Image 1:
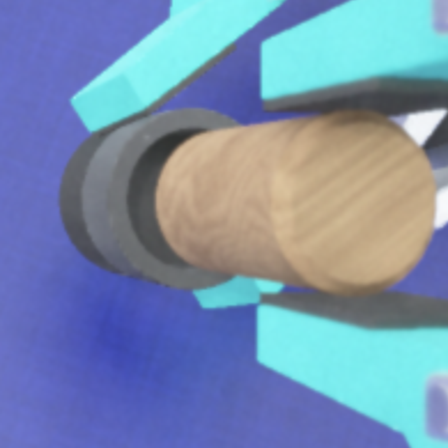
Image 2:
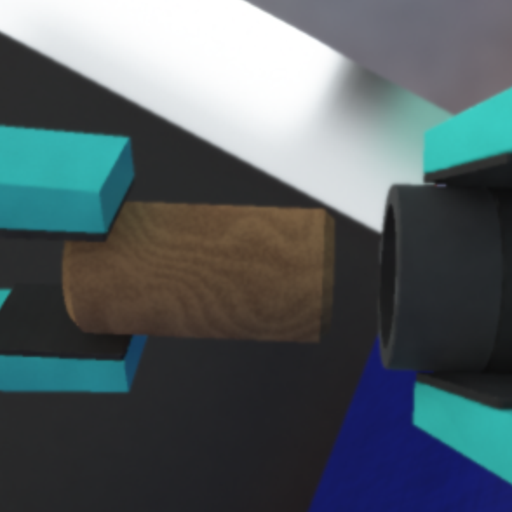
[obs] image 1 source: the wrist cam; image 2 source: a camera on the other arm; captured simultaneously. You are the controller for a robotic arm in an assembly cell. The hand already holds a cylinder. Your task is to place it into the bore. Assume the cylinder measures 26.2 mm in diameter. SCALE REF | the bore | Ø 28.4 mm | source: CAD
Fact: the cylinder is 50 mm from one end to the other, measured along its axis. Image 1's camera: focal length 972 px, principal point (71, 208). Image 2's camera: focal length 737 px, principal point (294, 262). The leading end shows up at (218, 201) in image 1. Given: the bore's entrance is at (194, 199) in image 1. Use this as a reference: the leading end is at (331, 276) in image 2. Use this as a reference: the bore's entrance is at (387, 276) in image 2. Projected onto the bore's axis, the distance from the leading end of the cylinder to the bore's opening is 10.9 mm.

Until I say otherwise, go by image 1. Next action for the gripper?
It's lined up and straight, so slide it straight in.
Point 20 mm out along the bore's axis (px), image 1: (237, 199)
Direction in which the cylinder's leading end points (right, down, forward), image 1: [-0.26, -0.01, 0.97]
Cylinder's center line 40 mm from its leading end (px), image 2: (129, 268)
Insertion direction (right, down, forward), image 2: [1.00, 0.04, -0.02]
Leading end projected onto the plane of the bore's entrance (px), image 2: (387, 278)
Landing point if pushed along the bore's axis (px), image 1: (196, 201)
